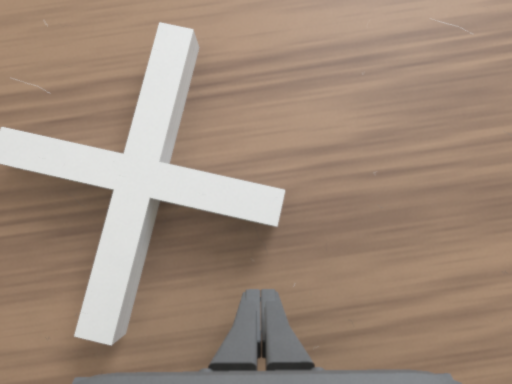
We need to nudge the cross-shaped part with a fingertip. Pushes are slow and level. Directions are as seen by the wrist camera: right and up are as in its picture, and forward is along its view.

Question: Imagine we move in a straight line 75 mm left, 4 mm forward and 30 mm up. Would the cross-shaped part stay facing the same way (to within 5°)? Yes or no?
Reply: No

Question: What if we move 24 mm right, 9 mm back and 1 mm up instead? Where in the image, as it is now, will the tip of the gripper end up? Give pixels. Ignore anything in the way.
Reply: [315, 302]

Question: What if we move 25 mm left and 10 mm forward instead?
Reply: [208, 290]
